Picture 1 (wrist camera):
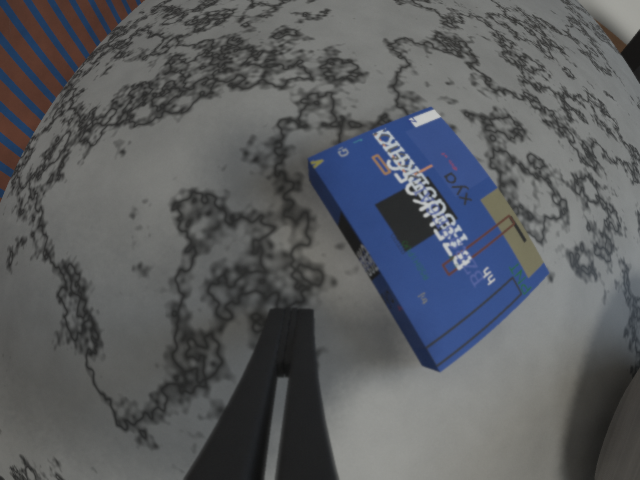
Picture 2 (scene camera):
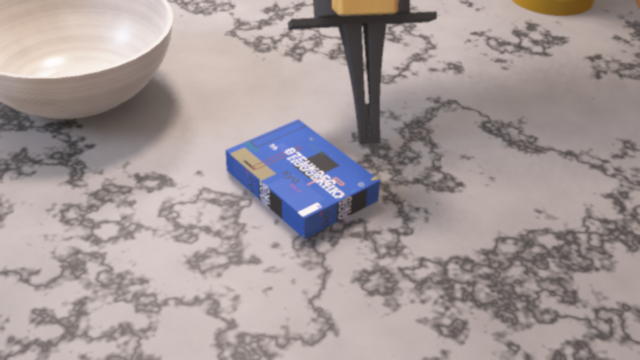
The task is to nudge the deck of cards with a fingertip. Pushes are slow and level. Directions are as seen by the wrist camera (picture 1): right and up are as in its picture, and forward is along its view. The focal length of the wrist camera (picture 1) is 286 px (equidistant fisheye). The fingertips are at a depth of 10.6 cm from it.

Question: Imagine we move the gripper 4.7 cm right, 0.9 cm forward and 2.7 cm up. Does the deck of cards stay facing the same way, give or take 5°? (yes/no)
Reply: yes

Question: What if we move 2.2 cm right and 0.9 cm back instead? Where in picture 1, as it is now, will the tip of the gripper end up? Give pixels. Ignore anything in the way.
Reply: (352, 321)
